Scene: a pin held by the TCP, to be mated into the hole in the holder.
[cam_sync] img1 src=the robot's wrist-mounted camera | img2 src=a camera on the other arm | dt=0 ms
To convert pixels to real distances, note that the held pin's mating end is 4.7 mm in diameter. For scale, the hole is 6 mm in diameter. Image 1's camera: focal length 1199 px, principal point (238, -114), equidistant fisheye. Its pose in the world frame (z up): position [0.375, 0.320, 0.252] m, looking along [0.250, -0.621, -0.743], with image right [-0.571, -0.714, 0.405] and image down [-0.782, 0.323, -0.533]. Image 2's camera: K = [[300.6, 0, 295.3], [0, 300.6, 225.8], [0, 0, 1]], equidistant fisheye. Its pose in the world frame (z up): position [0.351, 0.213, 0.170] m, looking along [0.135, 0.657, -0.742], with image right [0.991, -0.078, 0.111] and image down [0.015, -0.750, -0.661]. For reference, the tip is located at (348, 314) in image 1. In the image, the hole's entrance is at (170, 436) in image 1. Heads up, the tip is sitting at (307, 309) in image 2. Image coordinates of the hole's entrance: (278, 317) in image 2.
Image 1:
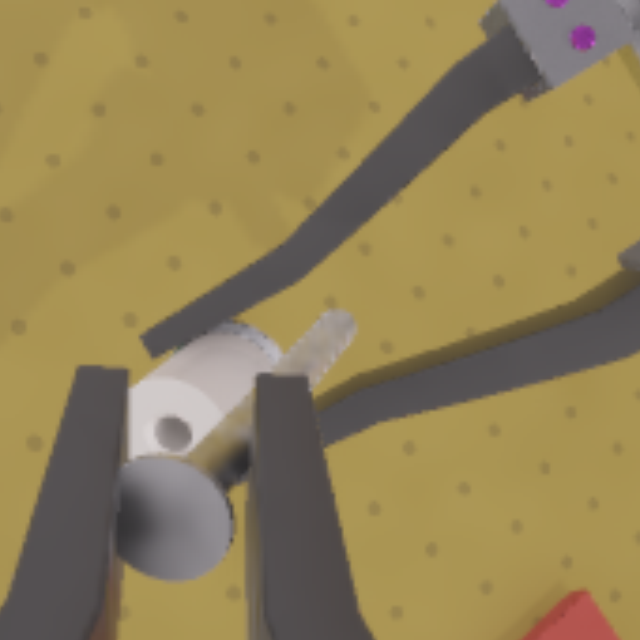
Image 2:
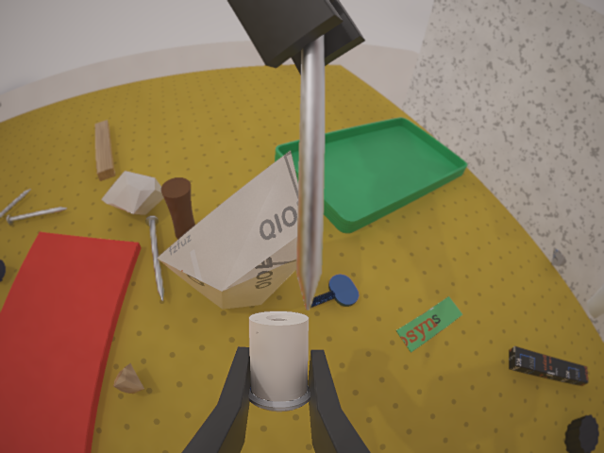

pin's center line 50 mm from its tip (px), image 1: (238, 439)
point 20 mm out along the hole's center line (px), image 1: (114, 486)
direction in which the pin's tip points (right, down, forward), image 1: [0.28, 0.12, 0.95]
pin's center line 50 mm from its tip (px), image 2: (312, 58)
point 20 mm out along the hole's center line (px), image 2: (278, 254)
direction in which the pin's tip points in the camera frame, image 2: [-0.03, 1.00, -0.01]
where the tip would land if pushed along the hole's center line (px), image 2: (307, 362)
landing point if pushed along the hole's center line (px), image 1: (366, 293)

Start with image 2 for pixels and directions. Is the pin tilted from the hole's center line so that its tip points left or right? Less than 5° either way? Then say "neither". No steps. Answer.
neither

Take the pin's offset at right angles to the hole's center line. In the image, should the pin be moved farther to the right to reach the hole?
No

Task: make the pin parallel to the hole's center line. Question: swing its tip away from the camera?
no

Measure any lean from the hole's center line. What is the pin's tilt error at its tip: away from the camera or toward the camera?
The tip is off by 3° away from the camera.

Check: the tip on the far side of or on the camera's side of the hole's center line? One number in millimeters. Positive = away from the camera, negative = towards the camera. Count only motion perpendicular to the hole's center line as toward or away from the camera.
-37.4

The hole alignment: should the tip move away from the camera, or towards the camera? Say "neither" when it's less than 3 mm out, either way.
away

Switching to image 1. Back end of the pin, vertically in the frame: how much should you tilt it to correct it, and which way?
2°, down

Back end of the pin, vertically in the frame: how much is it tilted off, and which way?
2°, up

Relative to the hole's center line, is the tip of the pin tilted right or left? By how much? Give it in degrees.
left, 2°

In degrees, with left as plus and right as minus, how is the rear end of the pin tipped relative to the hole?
-2°
